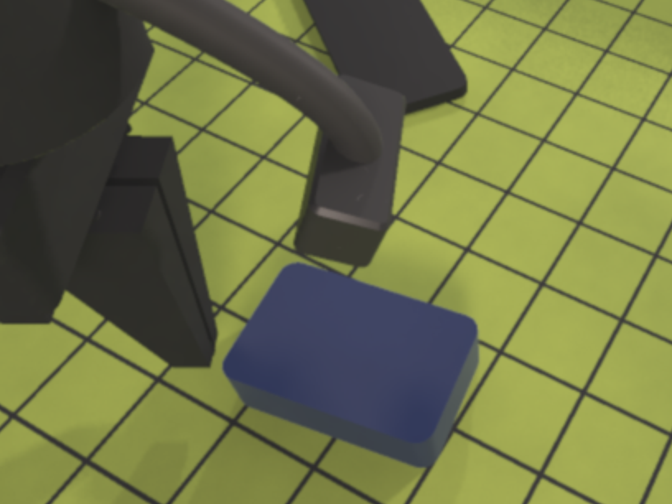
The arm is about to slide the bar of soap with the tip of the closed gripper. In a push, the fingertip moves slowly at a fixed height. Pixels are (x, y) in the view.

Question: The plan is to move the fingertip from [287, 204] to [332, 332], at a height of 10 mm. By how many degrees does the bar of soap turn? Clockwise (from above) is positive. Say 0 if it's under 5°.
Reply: -21
